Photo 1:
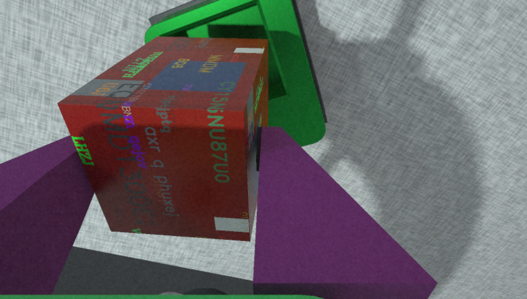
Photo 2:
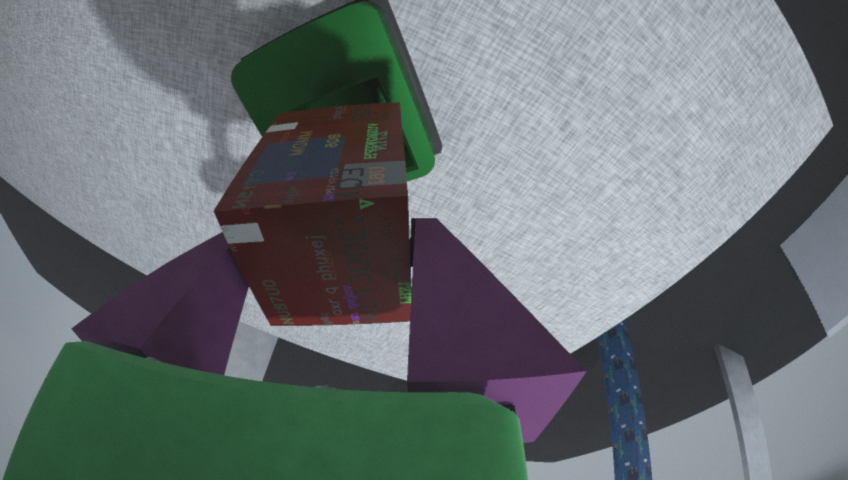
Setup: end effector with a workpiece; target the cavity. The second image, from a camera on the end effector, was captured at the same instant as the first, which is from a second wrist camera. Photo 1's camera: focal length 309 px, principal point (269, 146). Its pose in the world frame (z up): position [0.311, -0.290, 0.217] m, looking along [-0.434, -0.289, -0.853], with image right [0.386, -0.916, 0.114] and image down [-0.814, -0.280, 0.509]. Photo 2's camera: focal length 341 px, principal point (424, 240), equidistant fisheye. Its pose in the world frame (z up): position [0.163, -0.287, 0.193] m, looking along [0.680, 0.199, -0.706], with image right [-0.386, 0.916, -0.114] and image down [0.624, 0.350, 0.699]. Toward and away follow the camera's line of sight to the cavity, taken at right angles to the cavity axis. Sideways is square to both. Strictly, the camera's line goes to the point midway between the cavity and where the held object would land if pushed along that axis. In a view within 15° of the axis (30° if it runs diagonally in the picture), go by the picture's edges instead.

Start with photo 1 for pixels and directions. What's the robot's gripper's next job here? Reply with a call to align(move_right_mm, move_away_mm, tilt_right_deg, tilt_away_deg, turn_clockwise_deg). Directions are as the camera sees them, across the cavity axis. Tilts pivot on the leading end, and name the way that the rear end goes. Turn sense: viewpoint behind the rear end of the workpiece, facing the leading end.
align(1.1, -3.5, 3, -2, -19)
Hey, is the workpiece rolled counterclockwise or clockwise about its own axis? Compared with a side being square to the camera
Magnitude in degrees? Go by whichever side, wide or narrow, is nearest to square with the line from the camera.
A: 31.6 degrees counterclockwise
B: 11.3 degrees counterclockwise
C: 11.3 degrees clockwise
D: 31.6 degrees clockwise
A
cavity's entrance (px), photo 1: (228, 68)
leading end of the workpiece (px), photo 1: (217, 90)
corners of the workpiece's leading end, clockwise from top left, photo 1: (156, 36), (268, 39), (268, 136), (175, 132)
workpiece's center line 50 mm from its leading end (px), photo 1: (186, 145)
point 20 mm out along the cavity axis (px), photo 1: (223, 81)
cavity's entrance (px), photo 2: (349, 141)
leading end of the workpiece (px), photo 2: (345, 159)
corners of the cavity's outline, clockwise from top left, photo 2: (283, 117), (376, 77), (414, 167), (328, 195)
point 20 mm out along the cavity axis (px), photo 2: (342, 159)
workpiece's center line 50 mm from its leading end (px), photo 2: (330, 229)
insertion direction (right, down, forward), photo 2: [-0.03, -0.67, 0.74]
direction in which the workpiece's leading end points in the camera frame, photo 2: [-0.09, -0.66, 0.74]
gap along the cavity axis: 25.1 mm
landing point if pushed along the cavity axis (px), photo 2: (353, 136)
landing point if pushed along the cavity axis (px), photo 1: (224, 73)
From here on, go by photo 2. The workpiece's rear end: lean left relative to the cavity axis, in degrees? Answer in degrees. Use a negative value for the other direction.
-3.1
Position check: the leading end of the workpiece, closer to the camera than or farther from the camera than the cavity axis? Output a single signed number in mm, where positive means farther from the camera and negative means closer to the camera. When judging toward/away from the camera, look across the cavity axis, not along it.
-3.5
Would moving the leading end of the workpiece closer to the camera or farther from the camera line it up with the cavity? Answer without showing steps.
farther
